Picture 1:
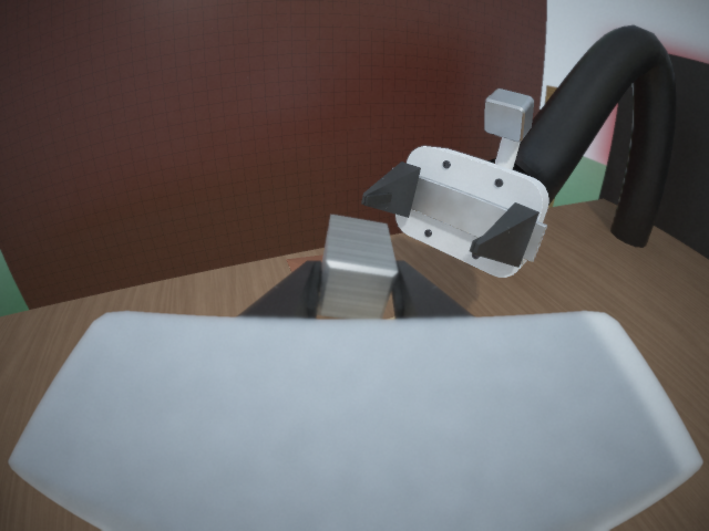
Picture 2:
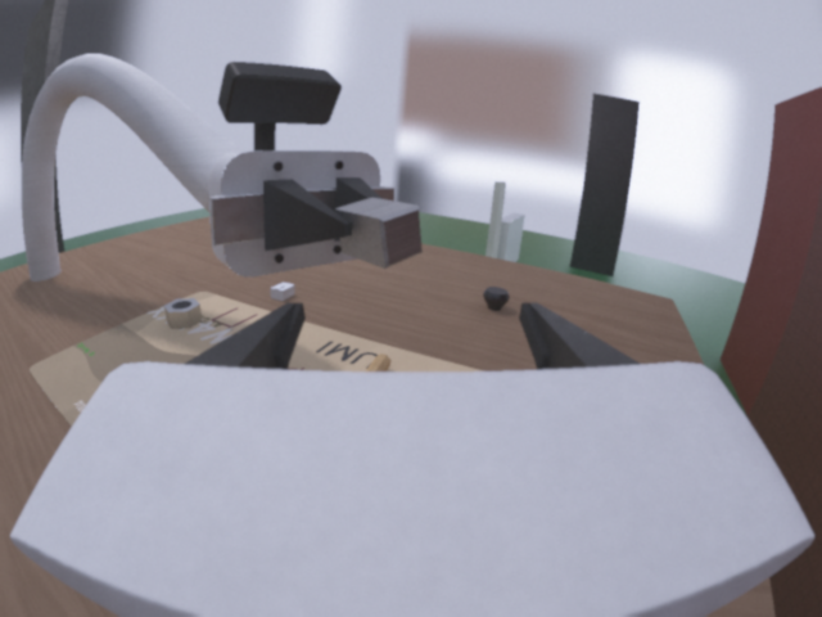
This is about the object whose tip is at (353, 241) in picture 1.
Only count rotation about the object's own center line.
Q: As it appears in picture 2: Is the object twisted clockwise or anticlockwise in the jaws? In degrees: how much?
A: Anticlockwise, 11°
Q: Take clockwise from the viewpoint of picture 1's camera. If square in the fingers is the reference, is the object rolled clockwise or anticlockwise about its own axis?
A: Clockwise
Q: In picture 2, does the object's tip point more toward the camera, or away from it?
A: Toward
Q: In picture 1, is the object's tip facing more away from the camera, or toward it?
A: Away
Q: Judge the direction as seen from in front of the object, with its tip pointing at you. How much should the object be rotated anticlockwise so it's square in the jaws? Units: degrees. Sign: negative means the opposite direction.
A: -11
